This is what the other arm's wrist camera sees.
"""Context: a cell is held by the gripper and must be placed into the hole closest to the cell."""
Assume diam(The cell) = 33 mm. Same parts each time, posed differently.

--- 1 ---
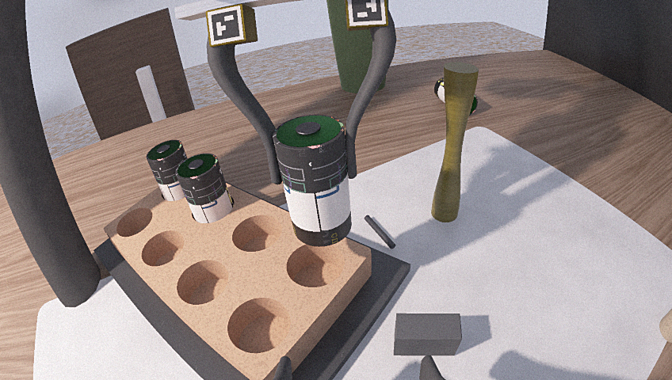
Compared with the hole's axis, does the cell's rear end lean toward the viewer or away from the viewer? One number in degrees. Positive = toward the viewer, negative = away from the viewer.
0
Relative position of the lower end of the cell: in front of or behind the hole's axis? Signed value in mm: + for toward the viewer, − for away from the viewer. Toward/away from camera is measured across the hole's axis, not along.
-4.4
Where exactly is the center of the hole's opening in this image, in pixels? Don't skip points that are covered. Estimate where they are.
(315, 263)
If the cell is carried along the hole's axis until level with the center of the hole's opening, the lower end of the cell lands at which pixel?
(327, 255)

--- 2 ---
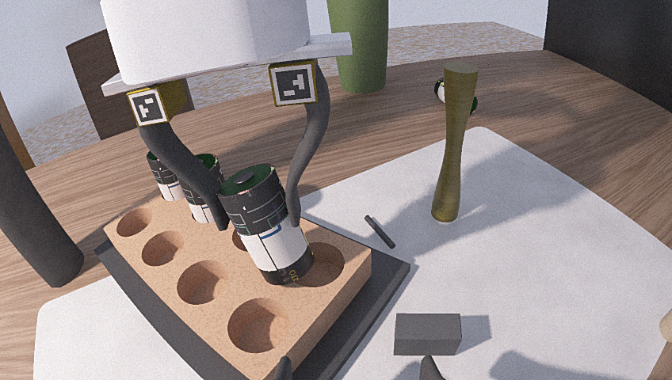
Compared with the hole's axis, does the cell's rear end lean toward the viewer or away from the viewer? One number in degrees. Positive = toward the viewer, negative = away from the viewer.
-12
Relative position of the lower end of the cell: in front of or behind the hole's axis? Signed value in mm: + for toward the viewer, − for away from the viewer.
0.6
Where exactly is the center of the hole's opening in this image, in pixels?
(315, 263)
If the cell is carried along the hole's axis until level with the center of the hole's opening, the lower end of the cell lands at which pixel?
(290, 270)

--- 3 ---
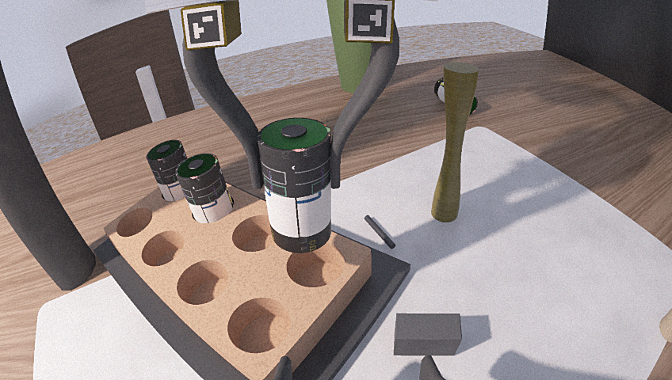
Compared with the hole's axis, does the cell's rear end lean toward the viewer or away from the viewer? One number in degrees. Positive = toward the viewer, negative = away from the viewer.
0
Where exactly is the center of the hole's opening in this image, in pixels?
(315, 263)
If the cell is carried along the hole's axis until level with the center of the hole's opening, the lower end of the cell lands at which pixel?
(308, 264)

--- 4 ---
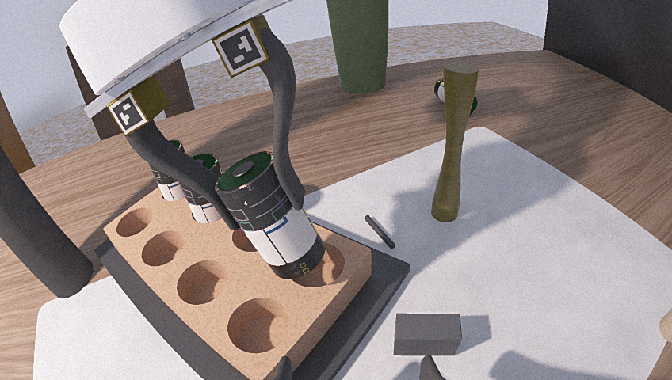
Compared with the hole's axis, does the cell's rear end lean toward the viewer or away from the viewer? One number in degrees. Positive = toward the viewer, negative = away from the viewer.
-8
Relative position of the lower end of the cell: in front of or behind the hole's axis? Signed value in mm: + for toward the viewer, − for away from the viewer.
5.6
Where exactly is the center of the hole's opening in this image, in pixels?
(315, 263)
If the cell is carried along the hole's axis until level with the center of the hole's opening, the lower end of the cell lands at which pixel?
(302, 273)

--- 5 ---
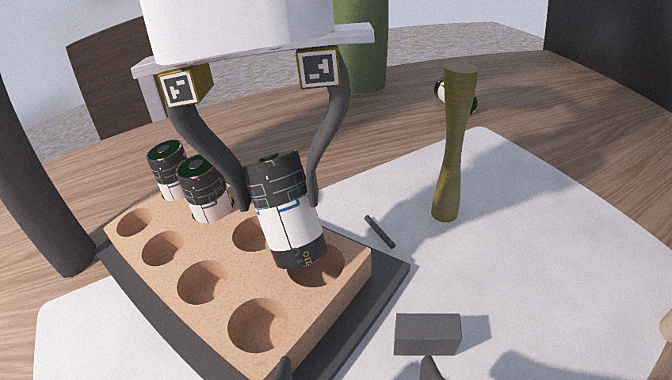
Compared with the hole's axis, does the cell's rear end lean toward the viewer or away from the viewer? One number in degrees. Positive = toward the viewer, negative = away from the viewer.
-26
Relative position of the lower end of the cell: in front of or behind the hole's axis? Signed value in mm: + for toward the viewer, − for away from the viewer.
-1.6
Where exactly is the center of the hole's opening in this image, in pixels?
(315, 263)
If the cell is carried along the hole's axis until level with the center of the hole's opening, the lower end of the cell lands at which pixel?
(303, 264)

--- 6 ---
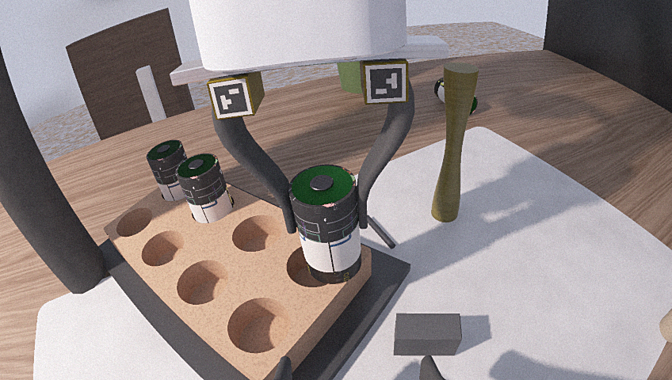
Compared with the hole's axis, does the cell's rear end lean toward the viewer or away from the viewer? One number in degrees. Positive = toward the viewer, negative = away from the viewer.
2
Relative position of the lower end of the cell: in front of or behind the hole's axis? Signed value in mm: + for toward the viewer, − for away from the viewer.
1.9
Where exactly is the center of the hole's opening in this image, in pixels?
(315, 263)
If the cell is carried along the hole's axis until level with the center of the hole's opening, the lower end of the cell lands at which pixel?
(334, 262)

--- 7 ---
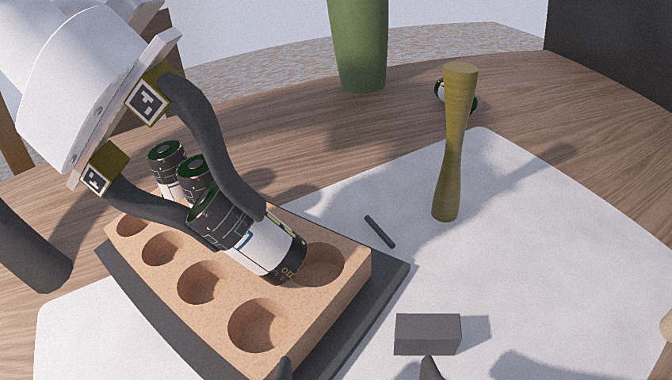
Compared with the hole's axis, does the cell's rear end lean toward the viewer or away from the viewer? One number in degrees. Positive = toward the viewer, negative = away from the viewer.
-11
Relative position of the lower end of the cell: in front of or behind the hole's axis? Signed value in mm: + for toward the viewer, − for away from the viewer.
1.4
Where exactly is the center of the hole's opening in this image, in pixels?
(315, 263)
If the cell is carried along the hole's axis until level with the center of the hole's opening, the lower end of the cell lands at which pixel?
(290, 271)
